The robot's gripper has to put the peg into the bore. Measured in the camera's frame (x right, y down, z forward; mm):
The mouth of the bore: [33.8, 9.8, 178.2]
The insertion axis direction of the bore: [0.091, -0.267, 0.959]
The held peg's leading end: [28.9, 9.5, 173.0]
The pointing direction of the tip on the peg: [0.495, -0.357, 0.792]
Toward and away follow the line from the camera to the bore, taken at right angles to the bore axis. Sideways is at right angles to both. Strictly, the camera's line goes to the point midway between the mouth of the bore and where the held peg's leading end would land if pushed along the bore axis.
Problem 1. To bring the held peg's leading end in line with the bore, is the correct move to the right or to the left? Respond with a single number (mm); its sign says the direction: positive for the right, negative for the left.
3.7
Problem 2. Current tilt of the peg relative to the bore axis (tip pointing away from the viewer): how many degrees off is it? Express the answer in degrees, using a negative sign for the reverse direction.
-1
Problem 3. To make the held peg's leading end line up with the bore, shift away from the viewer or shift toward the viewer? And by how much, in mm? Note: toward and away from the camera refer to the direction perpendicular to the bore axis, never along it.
Away, 2.9 mm
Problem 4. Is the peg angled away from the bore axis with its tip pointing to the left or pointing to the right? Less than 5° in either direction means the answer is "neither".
Right
